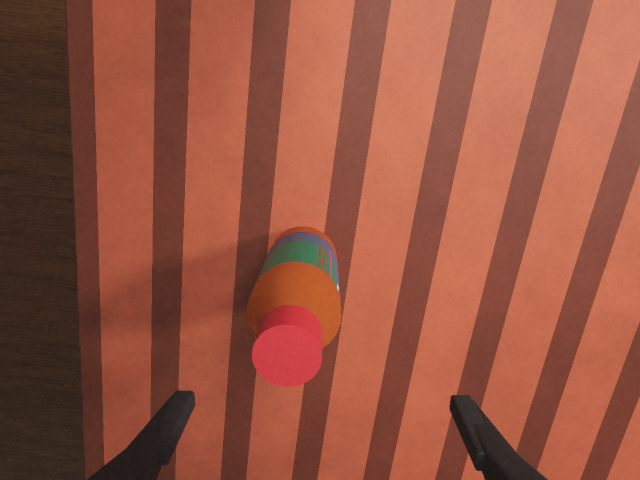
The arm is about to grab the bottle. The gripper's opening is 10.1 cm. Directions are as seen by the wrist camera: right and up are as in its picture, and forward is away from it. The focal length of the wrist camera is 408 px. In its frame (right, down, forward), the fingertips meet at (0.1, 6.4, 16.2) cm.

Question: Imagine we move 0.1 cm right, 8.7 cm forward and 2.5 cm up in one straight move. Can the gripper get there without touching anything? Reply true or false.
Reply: false

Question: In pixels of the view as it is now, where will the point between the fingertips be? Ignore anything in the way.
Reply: (323, 303)

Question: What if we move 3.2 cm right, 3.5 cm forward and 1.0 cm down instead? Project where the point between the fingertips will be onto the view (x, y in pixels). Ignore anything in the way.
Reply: (387, 392)

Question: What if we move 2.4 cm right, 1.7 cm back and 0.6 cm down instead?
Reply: (390, 434)
